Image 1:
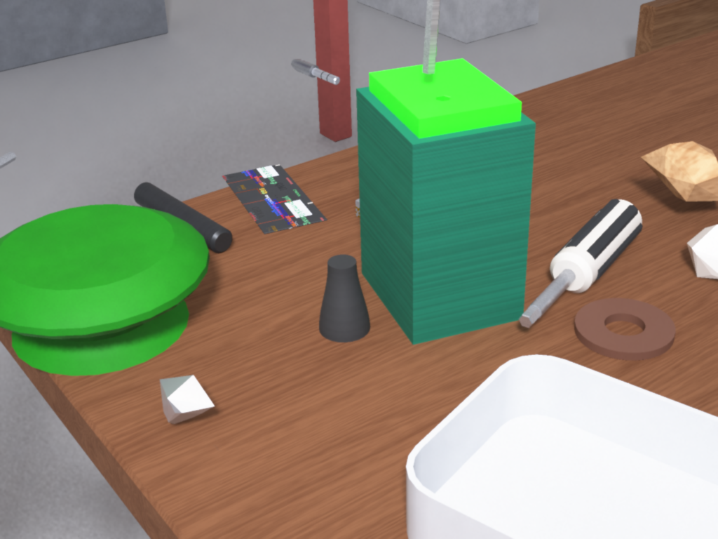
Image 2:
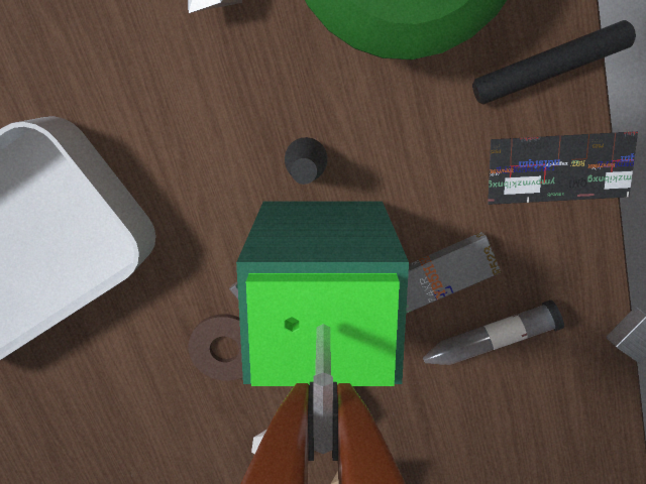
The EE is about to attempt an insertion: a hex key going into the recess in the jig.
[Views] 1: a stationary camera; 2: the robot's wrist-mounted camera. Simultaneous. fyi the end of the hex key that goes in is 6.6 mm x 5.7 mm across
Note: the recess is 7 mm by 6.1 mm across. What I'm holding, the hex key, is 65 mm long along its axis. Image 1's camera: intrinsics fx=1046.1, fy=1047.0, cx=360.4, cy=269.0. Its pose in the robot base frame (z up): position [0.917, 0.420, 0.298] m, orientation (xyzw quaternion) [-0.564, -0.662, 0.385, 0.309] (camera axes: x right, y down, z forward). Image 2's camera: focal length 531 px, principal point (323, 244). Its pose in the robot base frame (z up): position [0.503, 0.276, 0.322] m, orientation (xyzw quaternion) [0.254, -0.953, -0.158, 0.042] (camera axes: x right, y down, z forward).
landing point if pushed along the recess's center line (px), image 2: (323, 321)
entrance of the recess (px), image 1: (443, 98)
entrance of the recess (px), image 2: (292, 324)

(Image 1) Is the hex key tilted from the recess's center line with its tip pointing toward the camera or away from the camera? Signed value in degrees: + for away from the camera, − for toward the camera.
-1.4
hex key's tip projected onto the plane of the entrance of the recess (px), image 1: (428, 88)
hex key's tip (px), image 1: (428, 72)
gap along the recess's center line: 8.0 mm
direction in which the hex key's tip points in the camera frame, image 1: [-0.04, 0.87, 0.49]

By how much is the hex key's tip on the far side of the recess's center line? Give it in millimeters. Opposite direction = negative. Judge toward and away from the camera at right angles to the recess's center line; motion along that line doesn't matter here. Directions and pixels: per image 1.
11.7

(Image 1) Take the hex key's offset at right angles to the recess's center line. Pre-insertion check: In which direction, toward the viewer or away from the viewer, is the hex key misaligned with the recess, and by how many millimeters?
Away from the viewer, 11.7 mm
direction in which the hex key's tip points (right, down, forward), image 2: [0.00, -0.38, 0.92]
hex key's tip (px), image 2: (323, 330)
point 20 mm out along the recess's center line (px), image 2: (289, 348)
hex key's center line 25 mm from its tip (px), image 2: (323, 366)
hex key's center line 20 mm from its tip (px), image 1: (431, 30)
